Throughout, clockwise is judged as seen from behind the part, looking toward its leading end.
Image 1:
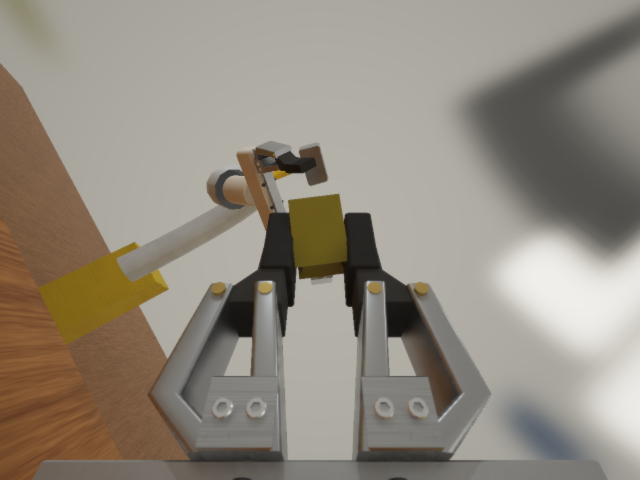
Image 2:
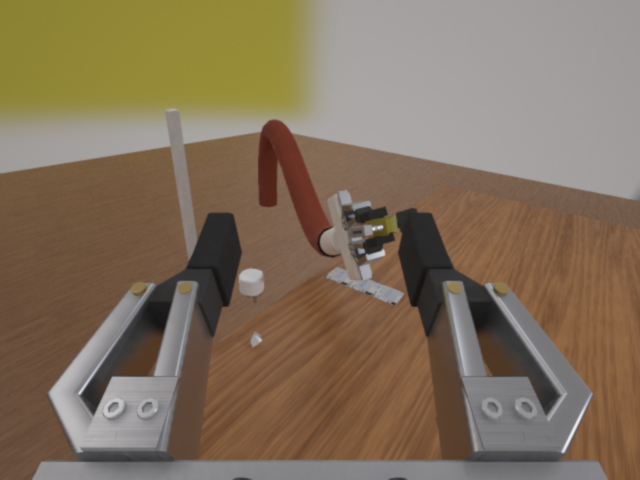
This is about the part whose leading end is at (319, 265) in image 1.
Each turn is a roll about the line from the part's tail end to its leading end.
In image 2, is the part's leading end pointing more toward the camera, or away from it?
toward
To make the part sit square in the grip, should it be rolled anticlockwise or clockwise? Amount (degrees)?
7 degrees clockwise
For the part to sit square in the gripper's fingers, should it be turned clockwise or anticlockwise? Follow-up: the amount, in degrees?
7 degrees clockwise
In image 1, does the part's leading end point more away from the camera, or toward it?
away
